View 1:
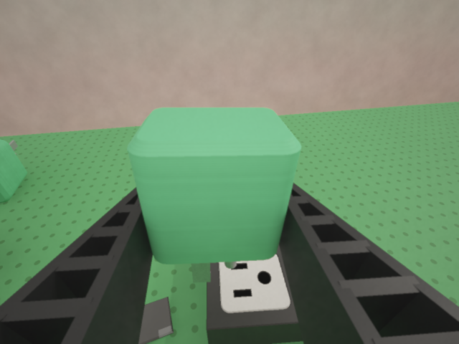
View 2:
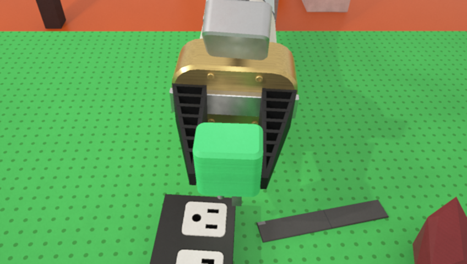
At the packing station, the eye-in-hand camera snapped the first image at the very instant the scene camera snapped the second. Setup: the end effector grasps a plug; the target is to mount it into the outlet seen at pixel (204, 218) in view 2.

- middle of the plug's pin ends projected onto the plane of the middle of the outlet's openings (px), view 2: (228, 214)
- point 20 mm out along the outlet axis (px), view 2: (204, 201)
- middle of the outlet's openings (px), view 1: (251, 278)
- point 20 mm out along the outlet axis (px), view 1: (254, 252)
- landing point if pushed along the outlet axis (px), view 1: (216, 290)
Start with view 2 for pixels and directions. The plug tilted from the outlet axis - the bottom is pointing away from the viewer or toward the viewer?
away
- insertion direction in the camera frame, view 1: [0.01, 0.81, 0.59]
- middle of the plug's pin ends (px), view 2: (229, 197)
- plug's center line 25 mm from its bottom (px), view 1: (215, 218)
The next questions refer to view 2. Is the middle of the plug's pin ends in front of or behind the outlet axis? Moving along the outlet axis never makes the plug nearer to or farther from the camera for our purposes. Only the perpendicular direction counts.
behind
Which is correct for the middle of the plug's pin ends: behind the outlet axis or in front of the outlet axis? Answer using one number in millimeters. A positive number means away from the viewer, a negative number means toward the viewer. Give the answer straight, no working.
3.1
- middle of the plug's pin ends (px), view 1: (215, 264)
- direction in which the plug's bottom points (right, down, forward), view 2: [0.00, 0.69, 0.72]
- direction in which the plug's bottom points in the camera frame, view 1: [-0.02, 0.84, 0.54]
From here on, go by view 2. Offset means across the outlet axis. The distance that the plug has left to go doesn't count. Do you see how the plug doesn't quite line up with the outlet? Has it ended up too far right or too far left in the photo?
It's ended up too far right.
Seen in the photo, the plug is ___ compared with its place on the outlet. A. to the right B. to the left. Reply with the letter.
A
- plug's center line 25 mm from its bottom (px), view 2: (229, 174)
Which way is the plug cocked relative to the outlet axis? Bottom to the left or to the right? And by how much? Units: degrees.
2 deg right
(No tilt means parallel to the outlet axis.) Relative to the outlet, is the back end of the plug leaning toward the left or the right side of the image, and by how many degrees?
Toward the left side, 2 degrees
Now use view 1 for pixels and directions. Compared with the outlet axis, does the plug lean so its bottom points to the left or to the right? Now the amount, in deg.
1 deg left
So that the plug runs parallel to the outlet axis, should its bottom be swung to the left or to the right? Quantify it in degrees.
1 deg right
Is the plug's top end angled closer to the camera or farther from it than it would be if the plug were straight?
It's angled farther from the camera.
